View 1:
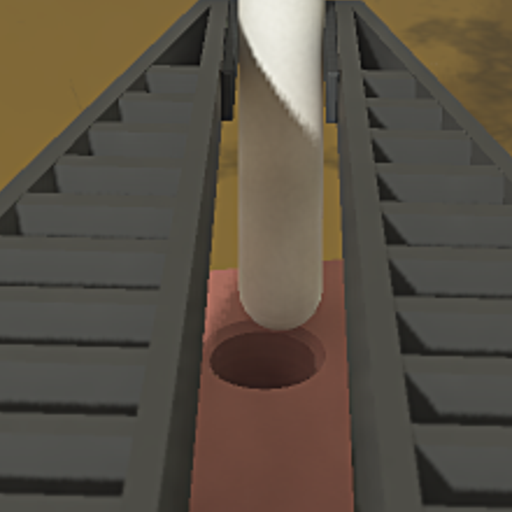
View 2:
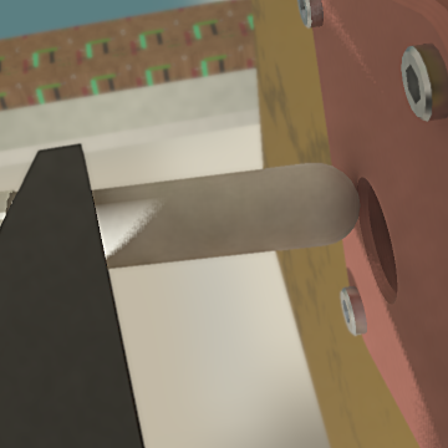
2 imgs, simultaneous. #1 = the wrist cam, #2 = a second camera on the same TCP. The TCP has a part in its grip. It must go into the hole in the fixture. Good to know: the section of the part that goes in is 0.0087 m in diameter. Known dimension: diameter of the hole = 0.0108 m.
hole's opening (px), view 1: [263, 353]
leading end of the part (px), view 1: [280, 325]
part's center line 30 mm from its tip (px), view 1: [281, 46]
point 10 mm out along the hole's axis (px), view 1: [265, 263]
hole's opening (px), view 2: [375, 239]
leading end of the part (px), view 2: [358, 199]
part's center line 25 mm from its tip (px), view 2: [125, 226]
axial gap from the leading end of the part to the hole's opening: 0 mm
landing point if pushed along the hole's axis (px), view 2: [360, 198]
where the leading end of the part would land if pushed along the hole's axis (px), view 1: [280, 327]

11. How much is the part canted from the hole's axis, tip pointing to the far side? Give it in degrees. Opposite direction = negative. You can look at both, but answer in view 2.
-5

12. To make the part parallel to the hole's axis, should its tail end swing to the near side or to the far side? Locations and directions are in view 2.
near side

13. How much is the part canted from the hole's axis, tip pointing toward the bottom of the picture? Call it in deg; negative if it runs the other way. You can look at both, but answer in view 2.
2

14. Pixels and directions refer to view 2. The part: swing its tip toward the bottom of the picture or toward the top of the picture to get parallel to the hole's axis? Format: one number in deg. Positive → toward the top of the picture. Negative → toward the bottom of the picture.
2

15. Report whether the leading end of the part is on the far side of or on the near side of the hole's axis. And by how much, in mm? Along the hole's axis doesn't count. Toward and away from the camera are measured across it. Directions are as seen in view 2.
far side, 3 mm

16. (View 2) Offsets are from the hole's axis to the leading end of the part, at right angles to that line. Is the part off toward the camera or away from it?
away
